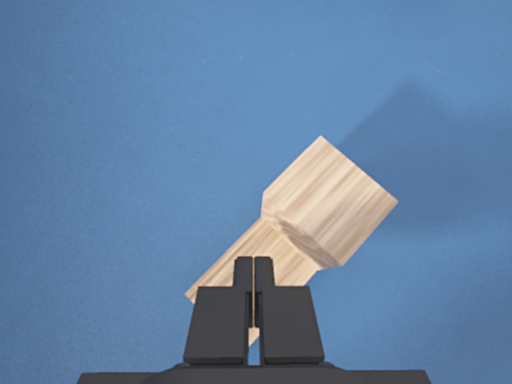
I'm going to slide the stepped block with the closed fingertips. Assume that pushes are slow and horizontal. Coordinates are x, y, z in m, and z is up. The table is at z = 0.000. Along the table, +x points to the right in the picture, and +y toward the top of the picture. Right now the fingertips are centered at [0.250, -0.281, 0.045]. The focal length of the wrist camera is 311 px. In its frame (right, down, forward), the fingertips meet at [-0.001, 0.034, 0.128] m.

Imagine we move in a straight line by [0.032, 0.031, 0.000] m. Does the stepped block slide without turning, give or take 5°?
Yes
